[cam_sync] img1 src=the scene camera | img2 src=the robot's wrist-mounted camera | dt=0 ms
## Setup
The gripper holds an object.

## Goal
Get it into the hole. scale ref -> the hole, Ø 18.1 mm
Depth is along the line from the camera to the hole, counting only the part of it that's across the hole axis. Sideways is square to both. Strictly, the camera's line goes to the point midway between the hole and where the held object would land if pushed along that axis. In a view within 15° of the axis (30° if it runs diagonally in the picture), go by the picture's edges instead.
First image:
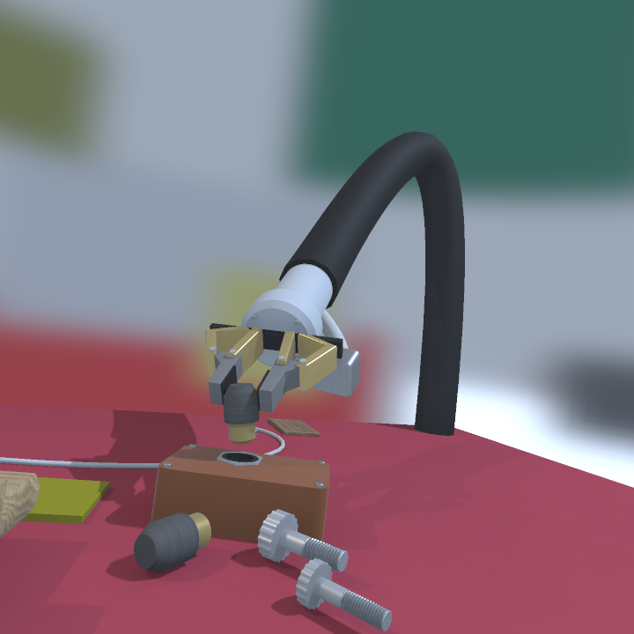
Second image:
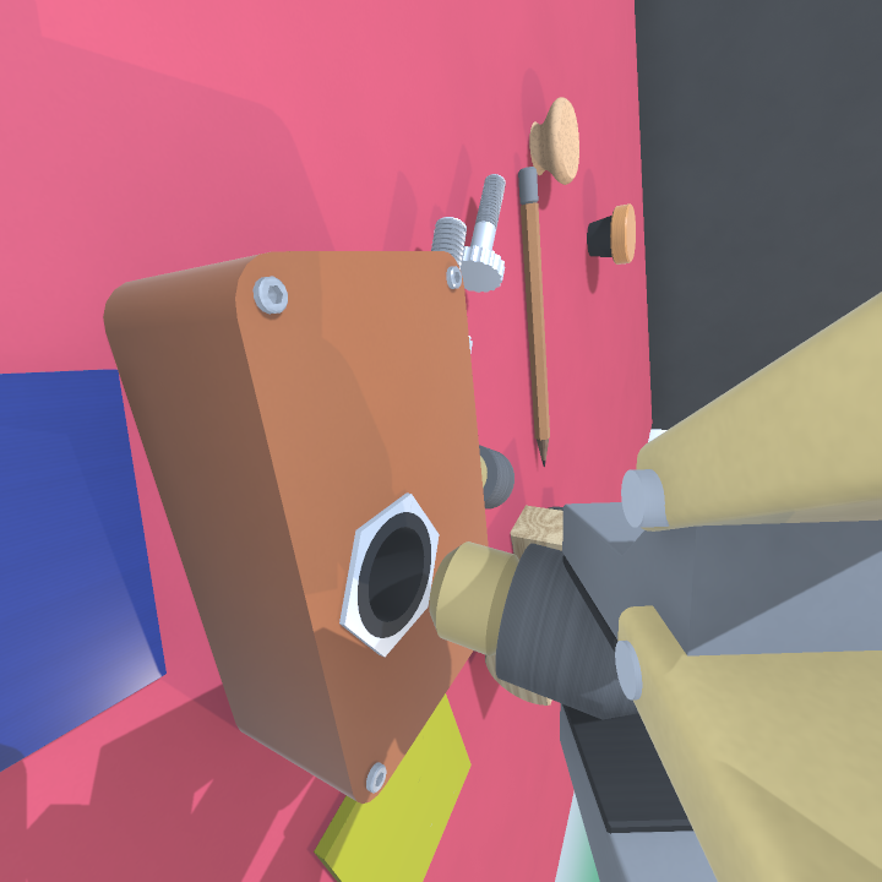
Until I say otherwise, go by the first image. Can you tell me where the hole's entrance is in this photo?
[240, 457]
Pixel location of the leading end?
[242, 441]
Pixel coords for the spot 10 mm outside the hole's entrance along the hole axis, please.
[242, 441]
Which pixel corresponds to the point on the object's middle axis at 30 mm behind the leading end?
[241, 395]
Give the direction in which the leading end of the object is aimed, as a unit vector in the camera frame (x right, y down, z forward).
[0.02, 1.00, 0.01]
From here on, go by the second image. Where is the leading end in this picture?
[444, 584]
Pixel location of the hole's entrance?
[398, 573]
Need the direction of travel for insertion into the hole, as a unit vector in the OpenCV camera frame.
[-0.86, -0.07, 0.51]
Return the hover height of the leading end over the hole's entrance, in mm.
10.2 mm
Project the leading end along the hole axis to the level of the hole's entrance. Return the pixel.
[399, 573]
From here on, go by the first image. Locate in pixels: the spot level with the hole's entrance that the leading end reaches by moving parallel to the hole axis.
[240, 457]
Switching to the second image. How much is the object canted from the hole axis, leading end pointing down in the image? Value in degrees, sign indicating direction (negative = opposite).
-3
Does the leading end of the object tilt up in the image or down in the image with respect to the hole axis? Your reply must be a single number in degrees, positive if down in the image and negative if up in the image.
-3
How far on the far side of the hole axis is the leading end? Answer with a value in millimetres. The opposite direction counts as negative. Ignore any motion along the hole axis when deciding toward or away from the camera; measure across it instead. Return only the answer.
+0.2
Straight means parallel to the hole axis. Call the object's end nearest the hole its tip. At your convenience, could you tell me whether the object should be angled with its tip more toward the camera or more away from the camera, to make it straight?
Away
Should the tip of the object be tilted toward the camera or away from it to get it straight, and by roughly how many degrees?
Away from the camera, 8°
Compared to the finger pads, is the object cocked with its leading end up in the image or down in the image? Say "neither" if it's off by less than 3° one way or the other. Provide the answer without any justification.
up
